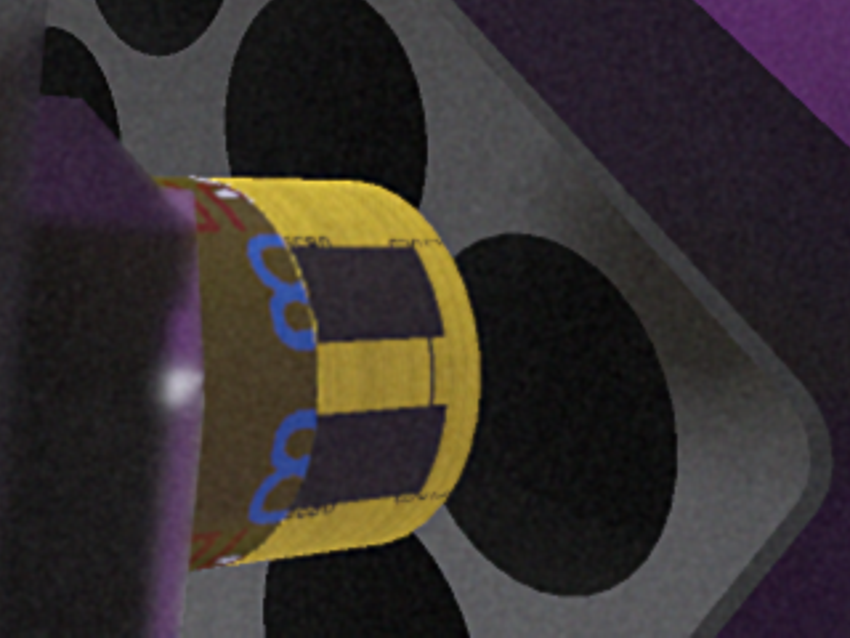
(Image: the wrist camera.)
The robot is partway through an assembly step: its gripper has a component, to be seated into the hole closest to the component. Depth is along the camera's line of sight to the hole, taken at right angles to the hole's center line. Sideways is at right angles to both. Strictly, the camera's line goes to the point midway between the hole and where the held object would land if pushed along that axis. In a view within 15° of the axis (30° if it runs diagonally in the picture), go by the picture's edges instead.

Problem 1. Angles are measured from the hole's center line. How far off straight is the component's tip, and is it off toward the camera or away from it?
2.3°, away from the camera
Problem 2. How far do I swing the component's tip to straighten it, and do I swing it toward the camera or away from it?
2.3°, toward the camera
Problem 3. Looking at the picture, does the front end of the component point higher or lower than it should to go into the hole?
lower
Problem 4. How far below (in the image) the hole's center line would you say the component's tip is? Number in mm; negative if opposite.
-8.4
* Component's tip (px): [353, 357]
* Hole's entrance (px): [533, 411]
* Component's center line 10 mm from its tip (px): [274, 362]
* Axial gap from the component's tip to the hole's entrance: 23.3 mm
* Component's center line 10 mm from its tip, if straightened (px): [273, 373]
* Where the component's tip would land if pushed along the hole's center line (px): [520, 325]
